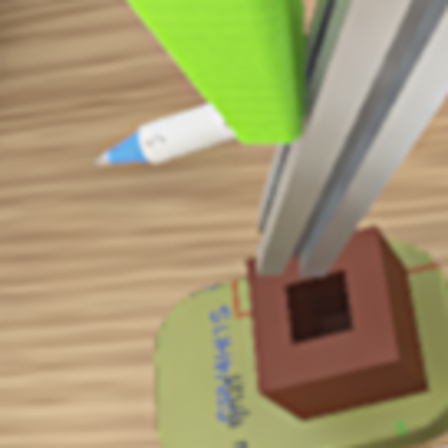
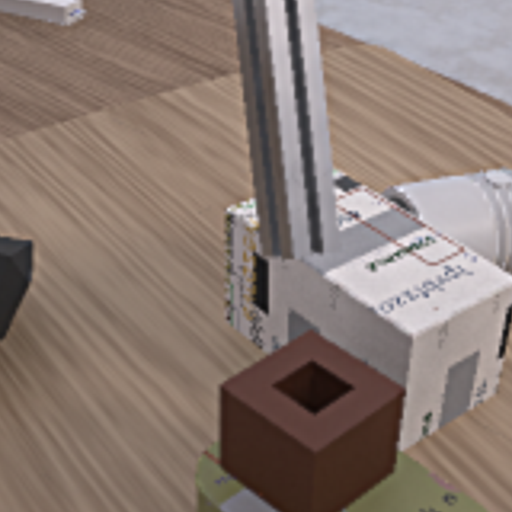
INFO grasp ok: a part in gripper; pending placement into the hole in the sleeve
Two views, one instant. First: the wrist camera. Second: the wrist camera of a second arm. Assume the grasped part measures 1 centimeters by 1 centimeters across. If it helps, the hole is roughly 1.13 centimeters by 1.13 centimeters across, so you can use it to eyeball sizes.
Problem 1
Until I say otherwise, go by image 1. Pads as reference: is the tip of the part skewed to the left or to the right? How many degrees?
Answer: Left, 10°
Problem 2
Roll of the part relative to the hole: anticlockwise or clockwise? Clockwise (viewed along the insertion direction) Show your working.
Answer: Across its tip, its midline runs from (257, 241) to (324, 244)
Matched to the hole, that would run from (258, 247) to (323, 239)
So it's rolled about 10° clockwise
Answer: Clockwise
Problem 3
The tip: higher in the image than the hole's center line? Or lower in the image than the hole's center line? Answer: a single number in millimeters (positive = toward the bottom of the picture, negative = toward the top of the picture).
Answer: -0.5
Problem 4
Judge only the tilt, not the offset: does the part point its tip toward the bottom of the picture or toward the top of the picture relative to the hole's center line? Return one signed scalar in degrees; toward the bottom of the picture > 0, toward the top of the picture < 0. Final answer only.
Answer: -9
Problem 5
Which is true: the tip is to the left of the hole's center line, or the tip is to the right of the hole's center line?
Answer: Right
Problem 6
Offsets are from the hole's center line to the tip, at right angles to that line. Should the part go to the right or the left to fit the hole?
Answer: It should go to the left.
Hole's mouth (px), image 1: (318, 306)
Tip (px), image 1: (291, 243)
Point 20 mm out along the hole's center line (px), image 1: (277, 267)
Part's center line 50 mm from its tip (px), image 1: (339, 135)
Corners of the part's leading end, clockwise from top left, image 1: (259, 209), (324, 212), (323, 277), (256, 275)
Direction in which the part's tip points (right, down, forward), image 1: [-0.18, 0.32, 0.93]
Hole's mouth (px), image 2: (313, 386)
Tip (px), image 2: (300, 253)
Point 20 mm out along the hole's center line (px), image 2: (318, 301)
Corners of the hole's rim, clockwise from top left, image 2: (270, 385), (312, 359), (355, 387), (314, 415)
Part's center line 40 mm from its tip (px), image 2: (276, 26)
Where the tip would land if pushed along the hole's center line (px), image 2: (295, 373)
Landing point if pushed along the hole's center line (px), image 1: (346, 301)
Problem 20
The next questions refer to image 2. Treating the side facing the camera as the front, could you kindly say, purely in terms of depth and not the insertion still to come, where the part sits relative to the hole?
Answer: Behind it
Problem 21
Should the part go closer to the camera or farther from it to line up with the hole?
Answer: Closer
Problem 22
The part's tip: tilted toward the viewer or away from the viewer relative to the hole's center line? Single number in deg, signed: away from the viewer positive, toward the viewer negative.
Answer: -27
